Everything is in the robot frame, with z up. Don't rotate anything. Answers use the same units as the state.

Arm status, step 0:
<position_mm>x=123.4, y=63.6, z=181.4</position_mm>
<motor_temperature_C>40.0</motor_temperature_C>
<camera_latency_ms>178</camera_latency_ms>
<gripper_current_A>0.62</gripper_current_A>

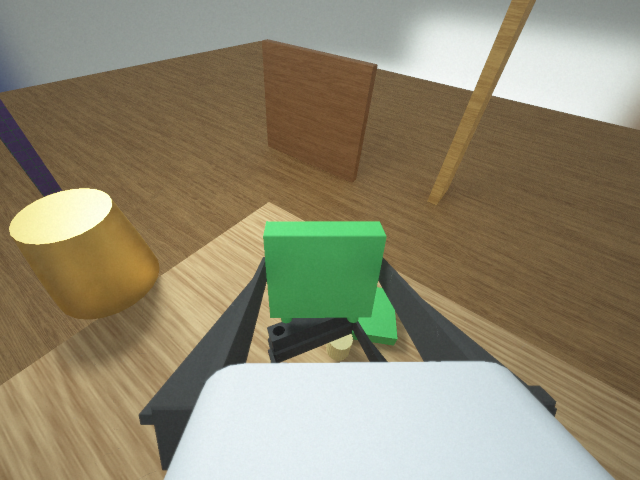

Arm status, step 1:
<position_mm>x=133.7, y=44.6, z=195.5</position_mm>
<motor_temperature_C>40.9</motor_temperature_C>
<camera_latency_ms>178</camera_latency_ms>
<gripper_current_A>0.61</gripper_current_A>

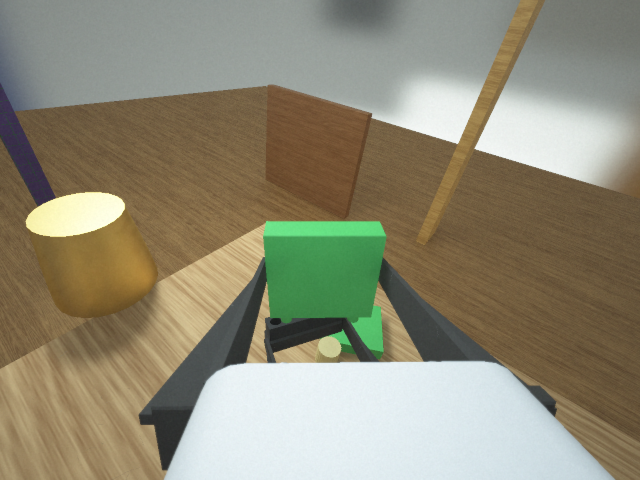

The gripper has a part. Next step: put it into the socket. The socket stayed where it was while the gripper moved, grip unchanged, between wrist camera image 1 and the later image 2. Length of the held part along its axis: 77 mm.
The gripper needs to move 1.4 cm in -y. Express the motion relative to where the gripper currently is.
x=0.0, y=-14.0, z=0.0
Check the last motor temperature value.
40.9 C
